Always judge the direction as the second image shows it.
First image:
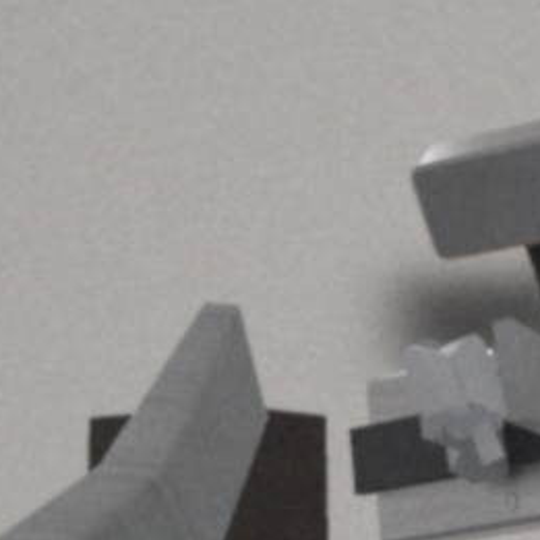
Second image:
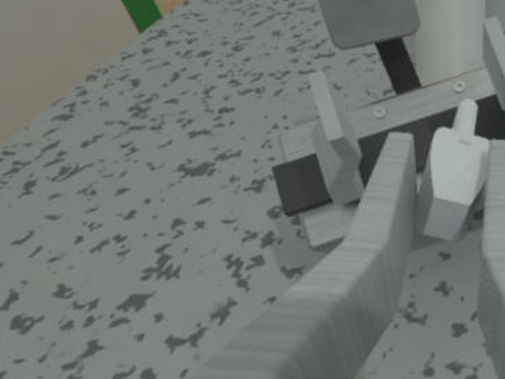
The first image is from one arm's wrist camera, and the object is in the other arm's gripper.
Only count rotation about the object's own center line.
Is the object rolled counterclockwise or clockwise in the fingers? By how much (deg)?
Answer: Clockwise, 13°
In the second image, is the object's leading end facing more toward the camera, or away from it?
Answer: Away
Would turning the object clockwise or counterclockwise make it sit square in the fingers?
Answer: Counterclockwise
